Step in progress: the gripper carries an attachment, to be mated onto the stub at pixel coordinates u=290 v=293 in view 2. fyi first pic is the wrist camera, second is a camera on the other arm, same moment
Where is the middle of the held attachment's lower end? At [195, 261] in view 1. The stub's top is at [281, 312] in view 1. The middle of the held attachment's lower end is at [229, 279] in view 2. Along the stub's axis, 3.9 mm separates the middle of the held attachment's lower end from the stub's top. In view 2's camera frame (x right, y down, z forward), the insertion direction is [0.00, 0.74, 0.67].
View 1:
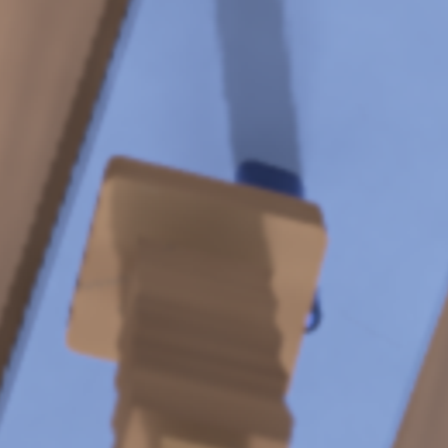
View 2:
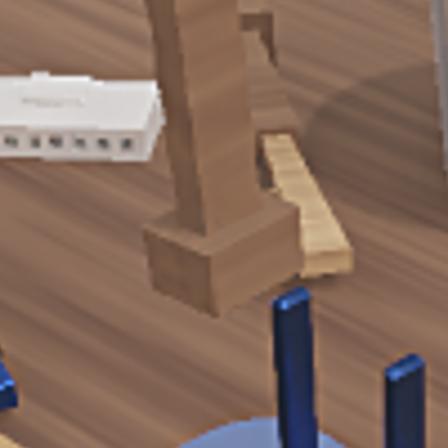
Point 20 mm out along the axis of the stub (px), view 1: [290, 405]
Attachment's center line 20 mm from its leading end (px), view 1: [197, 333]
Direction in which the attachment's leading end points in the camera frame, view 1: [-0.01, -0.16, 0.99]
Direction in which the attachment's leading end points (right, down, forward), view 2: [0.05, 0.76, 0.64]
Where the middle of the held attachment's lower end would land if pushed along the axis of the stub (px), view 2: [231, 307]
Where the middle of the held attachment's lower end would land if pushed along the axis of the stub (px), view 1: [195, 246]
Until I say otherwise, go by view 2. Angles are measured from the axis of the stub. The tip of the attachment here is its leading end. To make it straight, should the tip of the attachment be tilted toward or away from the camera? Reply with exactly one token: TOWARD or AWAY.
AWAY
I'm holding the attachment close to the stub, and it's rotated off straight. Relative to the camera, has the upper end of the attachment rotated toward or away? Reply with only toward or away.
away
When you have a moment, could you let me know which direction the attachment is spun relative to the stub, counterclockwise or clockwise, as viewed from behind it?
Counterclockwise
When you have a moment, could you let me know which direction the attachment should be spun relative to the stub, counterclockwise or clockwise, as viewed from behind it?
Clockwise
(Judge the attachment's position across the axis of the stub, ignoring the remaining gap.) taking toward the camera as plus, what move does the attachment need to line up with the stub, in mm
-2.3 mm
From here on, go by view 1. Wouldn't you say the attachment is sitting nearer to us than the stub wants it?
Yes
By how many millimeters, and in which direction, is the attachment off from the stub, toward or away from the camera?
5.0 mm toward the camera
